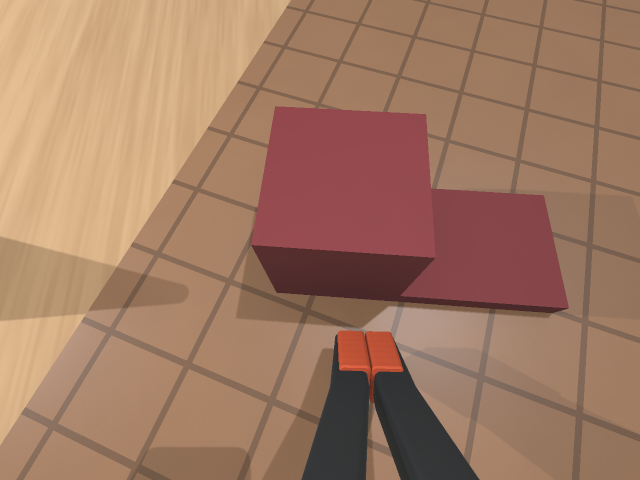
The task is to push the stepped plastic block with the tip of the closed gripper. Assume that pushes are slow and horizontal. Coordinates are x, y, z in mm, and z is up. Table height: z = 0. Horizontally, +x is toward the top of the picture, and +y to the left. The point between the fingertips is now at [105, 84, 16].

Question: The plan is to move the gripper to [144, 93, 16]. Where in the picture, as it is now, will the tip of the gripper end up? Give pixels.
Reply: [335, 243]

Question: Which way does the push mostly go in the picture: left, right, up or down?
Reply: up

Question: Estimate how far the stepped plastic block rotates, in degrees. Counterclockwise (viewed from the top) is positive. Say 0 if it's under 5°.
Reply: -11

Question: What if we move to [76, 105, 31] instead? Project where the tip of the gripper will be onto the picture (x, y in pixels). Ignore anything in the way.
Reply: [298, 450]
